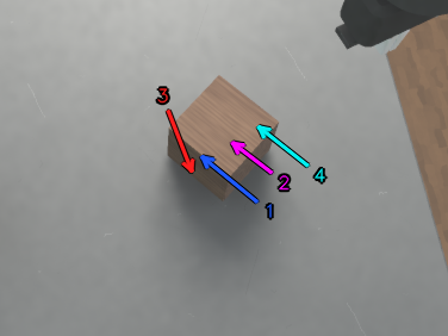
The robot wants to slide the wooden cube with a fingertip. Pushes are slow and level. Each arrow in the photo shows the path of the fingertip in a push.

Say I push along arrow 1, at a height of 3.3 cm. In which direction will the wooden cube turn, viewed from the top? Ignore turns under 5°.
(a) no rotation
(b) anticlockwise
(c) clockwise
c
